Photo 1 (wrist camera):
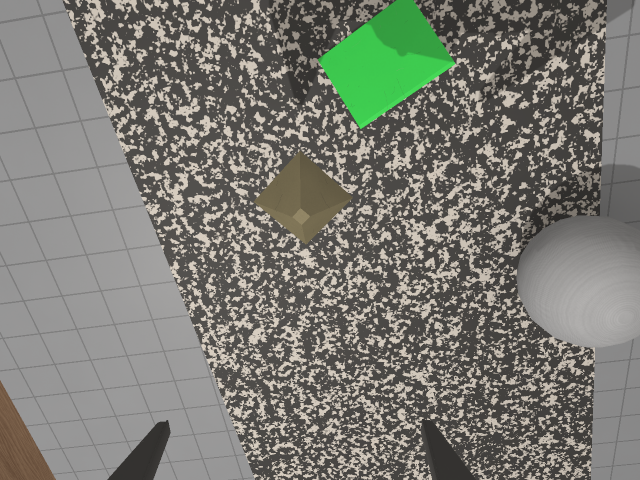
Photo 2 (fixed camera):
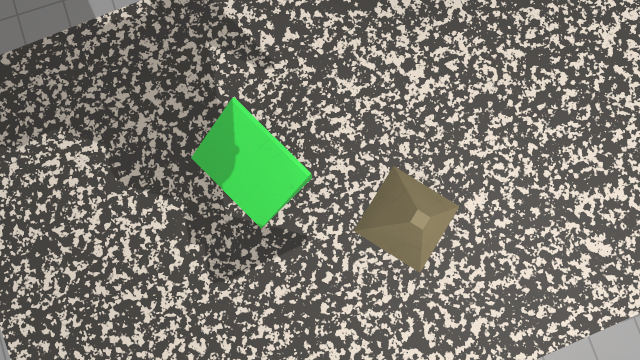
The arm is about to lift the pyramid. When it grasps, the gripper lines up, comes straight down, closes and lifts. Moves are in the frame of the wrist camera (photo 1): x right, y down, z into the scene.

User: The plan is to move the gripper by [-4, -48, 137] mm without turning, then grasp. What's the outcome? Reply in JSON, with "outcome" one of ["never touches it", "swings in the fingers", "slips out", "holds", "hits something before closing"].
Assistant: {"outcome": "never touches it"}

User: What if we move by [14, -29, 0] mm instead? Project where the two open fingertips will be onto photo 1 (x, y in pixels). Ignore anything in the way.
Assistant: [215, 332] and [467, 330]

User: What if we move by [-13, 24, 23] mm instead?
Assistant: [155, 468] and [371, 467]
